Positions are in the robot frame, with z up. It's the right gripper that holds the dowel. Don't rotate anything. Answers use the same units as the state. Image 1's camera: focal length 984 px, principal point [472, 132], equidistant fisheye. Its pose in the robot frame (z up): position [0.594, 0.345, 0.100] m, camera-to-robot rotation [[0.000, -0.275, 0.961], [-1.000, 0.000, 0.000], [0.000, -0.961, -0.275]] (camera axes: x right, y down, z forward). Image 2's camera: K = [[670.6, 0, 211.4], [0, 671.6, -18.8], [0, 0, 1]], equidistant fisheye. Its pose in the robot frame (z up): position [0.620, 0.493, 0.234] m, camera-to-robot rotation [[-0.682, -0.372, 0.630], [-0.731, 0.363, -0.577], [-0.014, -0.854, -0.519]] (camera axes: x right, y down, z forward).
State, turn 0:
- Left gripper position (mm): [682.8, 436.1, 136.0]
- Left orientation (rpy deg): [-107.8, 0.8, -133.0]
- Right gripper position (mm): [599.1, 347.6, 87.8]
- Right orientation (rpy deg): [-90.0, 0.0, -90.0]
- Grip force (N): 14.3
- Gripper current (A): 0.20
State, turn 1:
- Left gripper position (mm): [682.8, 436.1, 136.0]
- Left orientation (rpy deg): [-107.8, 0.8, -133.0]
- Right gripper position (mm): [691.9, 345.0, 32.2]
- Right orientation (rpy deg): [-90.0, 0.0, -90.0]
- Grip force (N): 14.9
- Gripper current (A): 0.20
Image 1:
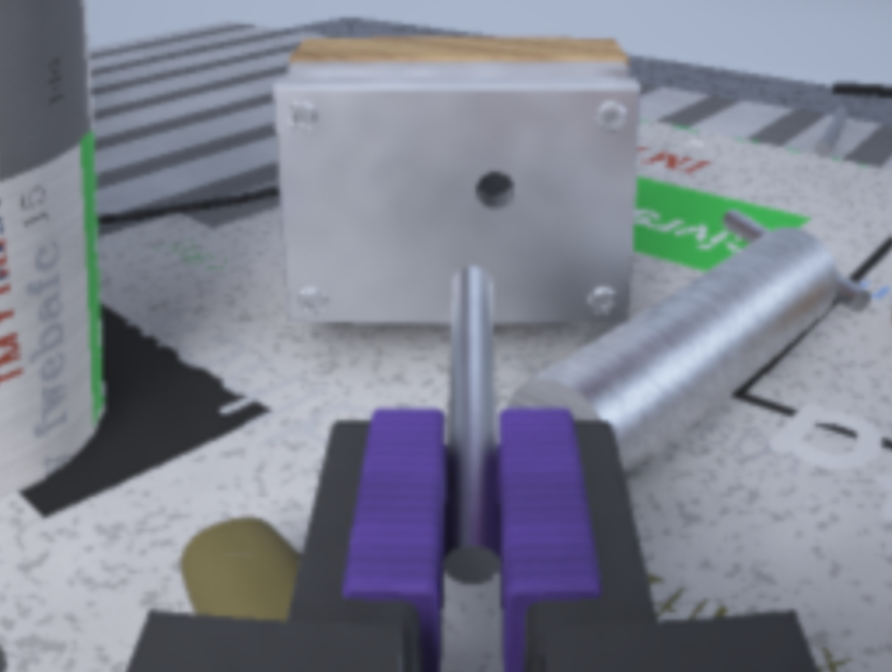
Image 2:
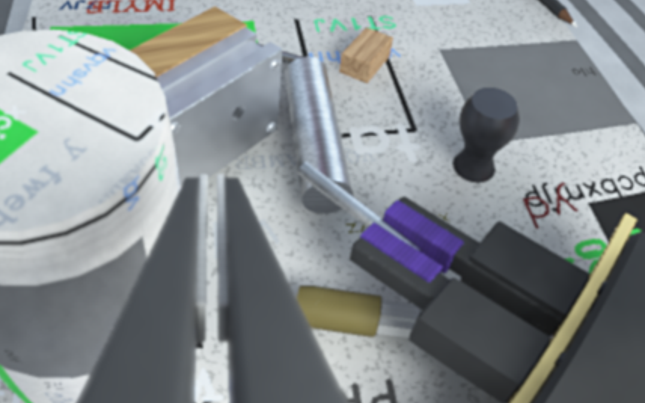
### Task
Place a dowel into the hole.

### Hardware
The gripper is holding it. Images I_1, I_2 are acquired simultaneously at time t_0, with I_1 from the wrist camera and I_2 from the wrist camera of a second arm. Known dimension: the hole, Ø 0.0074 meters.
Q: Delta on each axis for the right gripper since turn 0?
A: [92.8, -2.6, -55.6]
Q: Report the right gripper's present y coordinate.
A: 345.0
